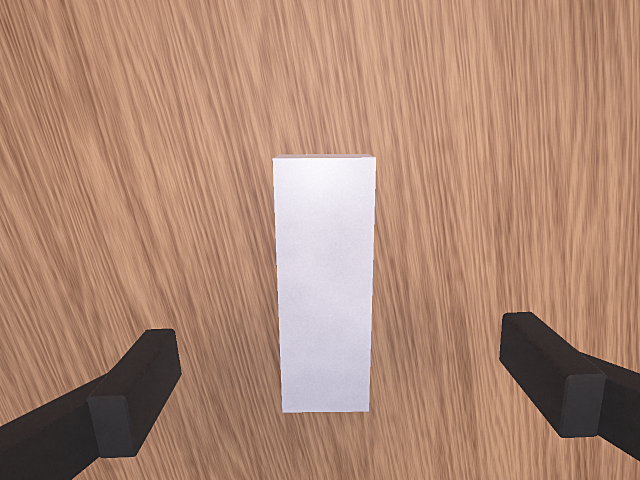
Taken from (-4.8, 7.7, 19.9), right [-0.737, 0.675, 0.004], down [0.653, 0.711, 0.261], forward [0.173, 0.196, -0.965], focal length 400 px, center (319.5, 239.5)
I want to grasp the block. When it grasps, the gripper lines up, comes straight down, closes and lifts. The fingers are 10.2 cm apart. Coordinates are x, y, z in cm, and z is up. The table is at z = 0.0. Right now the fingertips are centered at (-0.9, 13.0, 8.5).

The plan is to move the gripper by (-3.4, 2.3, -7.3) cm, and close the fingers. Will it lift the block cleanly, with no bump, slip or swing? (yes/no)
no

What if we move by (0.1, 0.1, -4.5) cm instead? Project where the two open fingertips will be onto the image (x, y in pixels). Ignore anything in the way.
(215, 298) and (454, 287)

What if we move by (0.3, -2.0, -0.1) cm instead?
(126, 314) and (453, 299)

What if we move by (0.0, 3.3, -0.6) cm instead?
(255, 405) and (548, 392)

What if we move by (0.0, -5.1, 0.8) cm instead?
(31, 247) and (404, 229)
